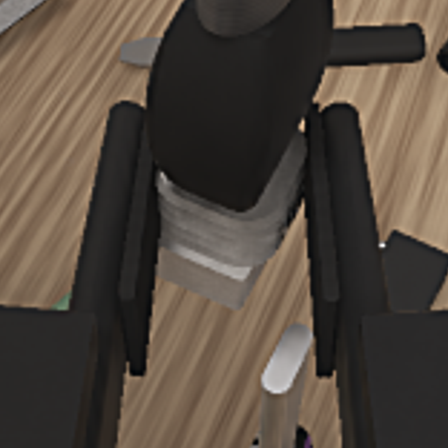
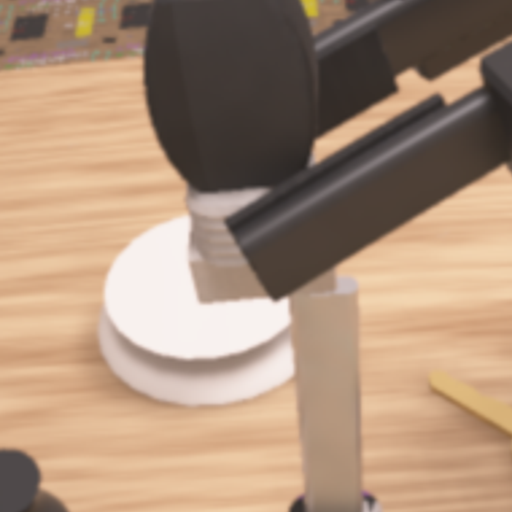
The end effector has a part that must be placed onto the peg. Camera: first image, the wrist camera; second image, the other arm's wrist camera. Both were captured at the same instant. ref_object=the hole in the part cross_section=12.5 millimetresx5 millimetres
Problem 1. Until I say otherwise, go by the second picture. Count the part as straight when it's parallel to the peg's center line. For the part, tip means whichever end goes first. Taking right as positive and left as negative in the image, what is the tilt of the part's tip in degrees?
4°

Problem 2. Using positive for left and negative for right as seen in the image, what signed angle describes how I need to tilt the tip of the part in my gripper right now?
4°

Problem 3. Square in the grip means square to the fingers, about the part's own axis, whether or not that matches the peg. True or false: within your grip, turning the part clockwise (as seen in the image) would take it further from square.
True

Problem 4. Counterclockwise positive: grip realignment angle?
+24°

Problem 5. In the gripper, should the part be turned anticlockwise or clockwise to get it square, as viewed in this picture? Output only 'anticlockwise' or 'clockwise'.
anticlockwise

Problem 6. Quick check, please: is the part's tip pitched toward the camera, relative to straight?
Yes

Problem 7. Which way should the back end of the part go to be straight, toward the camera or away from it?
Toward the camera, by 2°.

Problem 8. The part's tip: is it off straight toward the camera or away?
Toward, by 2°.

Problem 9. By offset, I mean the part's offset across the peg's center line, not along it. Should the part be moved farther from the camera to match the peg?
Yes

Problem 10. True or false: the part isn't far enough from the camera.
True

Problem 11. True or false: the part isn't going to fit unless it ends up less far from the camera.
False

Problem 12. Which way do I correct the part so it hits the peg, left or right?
right

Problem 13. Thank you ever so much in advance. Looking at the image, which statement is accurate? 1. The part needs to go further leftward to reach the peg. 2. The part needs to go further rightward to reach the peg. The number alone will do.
2

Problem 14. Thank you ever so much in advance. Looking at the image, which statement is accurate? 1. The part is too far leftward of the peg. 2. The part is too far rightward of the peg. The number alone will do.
1
